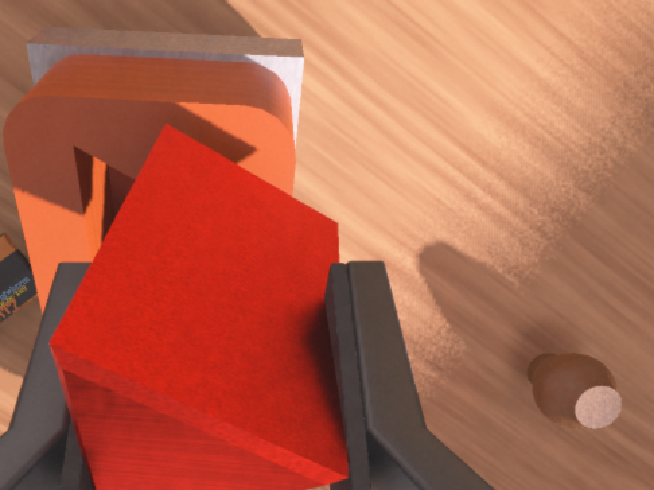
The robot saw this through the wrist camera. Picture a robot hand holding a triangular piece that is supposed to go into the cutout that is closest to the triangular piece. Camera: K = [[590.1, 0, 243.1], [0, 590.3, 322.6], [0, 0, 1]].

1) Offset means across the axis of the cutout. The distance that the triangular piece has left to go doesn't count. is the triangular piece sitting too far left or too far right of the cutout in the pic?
too far right

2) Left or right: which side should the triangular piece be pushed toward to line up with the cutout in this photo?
left

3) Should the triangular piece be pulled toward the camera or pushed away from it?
pushed

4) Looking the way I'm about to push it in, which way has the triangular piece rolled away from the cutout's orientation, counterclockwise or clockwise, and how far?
Counterclockwise, 3°.

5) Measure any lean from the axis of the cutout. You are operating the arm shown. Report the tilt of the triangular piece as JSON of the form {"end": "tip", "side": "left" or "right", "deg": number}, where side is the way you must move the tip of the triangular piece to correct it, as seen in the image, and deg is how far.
{"end": "tip", "side": "left", "deg": 4}
